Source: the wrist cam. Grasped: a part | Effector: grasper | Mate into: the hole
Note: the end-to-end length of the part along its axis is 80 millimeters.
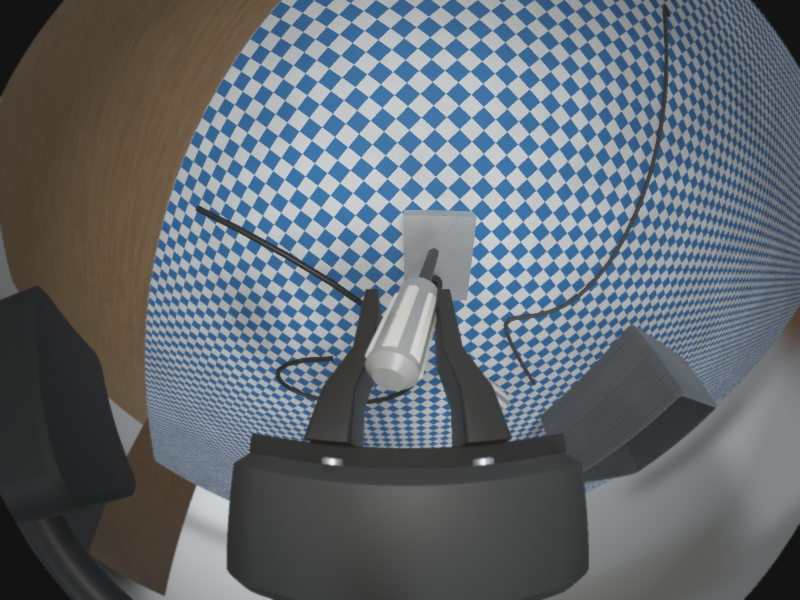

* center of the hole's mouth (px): (432, 285)
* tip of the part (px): (434, 252)
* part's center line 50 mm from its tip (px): (412, 313)
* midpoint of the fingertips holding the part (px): (407, 304)
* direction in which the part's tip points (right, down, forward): [0.22, -0.53, 0.82]
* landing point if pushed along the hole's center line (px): (433, 248)
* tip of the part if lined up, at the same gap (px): (433, 290)
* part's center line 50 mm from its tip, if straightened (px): (445, 314)
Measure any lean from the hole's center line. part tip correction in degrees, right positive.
-12
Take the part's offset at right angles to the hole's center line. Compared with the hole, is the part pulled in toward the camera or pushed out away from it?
Pulled in
